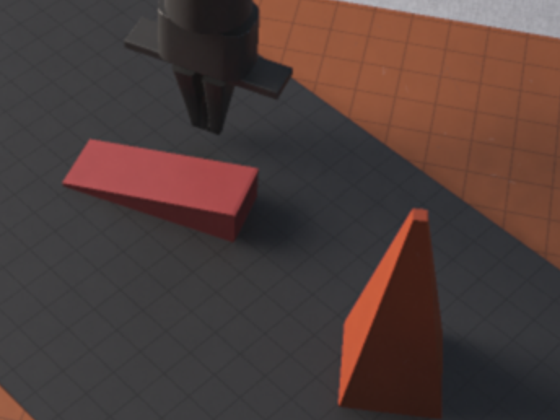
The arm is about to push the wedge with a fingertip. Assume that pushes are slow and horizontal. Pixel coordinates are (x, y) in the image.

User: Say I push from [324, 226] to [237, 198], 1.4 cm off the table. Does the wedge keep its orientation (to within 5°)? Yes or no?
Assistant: Yes

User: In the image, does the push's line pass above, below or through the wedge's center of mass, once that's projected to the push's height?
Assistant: Through it
